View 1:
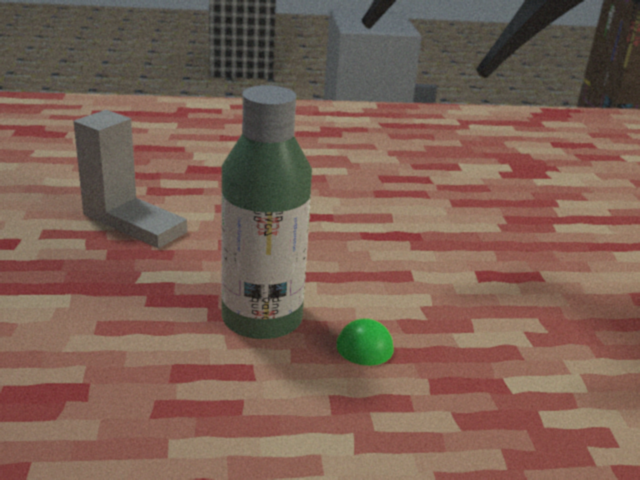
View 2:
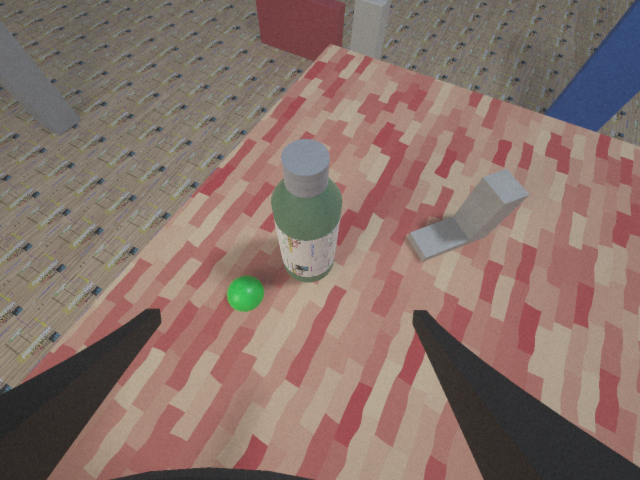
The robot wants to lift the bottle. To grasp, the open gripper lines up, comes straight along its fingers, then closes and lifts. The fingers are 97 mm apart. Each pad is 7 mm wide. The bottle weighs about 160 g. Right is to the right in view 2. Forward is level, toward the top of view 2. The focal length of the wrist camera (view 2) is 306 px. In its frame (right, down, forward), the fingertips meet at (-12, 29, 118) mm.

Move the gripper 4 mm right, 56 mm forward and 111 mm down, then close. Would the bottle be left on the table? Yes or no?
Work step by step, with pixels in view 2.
Open fingertips: (244, 279) and (367, 280)
Their height above the table: 46 mm
Way in: clear.
Between the pads: nothing. They close 17 mm short of it.
Answer: Yes

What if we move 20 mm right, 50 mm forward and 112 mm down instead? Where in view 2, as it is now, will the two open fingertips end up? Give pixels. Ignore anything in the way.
(264, 287) and (387, 288)

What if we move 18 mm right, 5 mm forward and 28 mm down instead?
(228, 318) and (432, 319)
